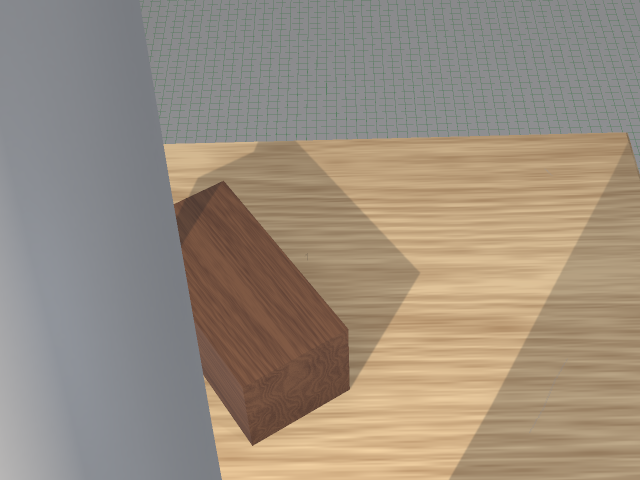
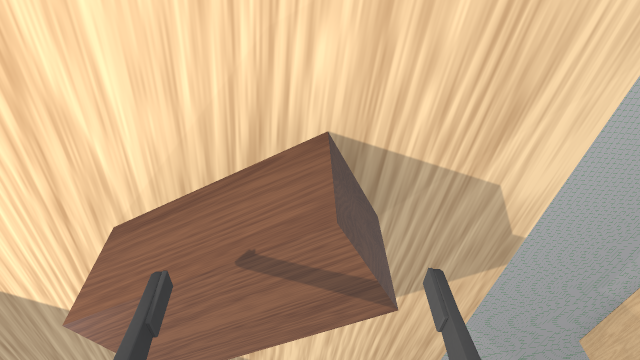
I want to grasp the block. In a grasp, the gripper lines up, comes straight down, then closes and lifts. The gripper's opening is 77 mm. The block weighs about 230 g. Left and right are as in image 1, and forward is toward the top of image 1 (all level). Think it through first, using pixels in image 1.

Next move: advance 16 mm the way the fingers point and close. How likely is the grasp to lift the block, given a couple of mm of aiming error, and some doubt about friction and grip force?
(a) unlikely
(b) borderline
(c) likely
Open fingertips: [147, 192] and [141, 302]
Their height above the table: 51 mm
Way in: clear.
The fingers overlap it by 3 mm from their tips.
They meet a corner or a slope.
That's too steep for friction to hold.
Answer: a
